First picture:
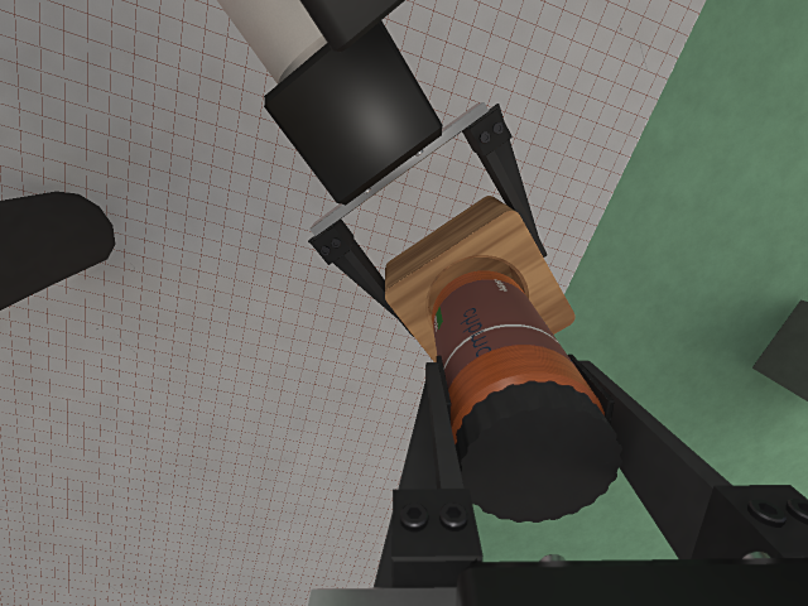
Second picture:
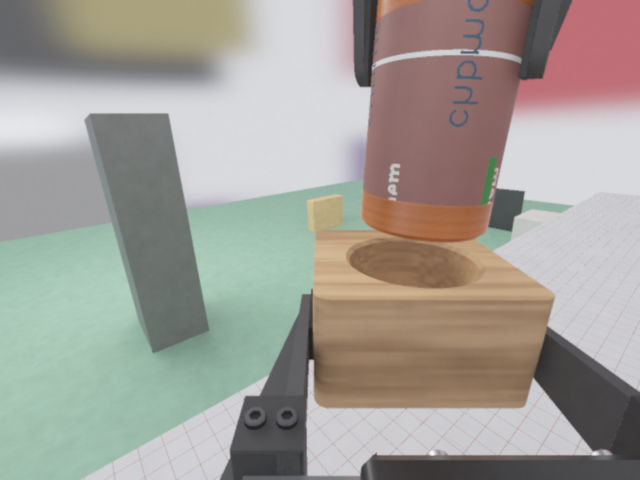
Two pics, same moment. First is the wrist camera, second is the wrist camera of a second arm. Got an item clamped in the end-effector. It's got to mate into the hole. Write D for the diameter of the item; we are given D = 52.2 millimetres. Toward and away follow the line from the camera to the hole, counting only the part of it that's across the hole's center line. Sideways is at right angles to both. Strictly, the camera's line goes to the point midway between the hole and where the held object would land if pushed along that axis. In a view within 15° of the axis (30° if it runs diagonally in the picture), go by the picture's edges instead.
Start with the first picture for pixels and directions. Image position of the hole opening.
x=477, y=305
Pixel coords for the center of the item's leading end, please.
x=479, y=313
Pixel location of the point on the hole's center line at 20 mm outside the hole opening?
x=484, y=320
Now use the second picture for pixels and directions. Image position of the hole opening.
x=411, y=257
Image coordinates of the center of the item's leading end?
x=419, y=224
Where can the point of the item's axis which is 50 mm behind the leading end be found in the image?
x=438, y=100
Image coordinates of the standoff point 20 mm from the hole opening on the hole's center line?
x=415, y=216
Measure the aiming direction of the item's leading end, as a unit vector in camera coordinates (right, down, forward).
[-0.04, 0.95, 0.32]
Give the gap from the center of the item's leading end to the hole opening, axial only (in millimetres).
17.3 mm
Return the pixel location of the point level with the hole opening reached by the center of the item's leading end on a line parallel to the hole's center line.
x=415, y=260
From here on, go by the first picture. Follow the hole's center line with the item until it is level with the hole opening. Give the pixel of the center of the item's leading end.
x=472, y=301
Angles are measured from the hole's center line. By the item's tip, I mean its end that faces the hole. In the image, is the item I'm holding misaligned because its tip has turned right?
Yes
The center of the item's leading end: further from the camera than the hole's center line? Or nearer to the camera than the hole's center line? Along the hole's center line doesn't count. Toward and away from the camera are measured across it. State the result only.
Nearer
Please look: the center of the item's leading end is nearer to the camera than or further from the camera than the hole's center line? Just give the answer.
Nearer
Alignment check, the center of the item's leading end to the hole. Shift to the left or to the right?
Right
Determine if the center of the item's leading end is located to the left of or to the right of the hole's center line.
Left
